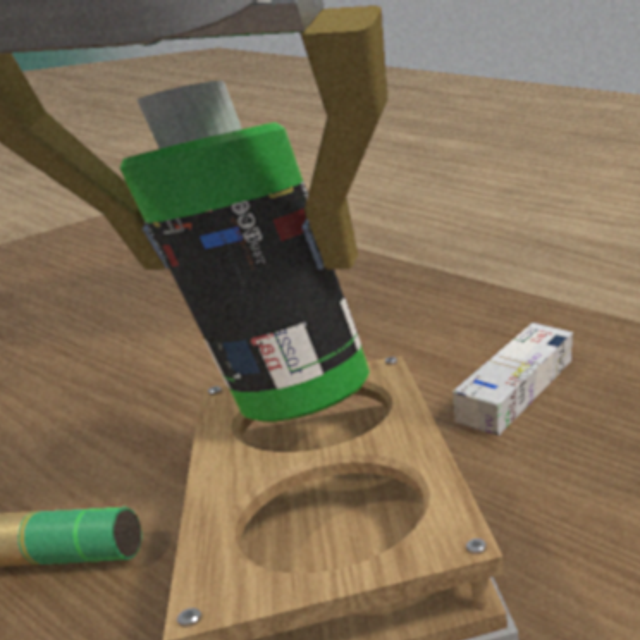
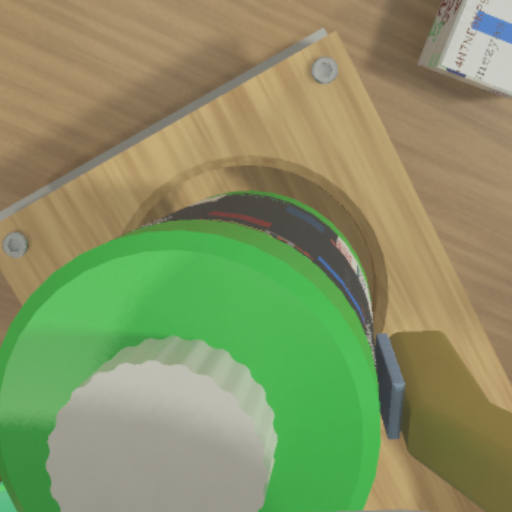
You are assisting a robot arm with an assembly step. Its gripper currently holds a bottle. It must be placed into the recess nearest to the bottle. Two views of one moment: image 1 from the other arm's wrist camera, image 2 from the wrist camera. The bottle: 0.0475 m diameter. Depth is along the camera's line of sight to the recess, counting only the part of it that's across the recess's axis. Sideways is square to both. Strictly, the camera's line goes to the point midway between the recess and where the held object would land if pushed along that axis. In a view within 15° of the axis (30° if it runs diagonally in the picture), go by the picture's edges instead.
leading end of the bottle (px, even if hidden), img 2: (249, 310)
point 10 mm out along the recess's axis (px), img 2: (250, 308)
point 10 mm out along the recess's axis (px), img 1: (307, 386)
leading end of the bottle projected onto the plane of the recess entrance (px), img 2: (248, 303)

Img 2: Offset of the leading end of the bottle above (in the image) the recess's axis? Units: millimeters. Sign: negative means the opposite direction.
-1
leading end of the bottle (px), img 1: (307, 393)
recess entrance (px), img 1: (313, 411)

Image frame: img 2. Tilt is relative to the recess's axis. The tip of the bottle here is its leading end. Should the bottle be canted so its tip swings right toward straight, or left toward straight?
Left
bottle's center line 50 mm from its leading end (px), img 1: (247, 248)
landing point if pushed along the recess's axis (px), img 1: (312, 412)
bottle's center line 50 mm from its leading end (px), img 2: (213, 372)
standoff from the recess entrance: 8 mm
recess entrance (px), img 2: (248, 298)

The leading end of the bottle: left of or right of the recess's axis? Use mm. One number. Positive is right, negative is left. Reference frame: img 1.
0
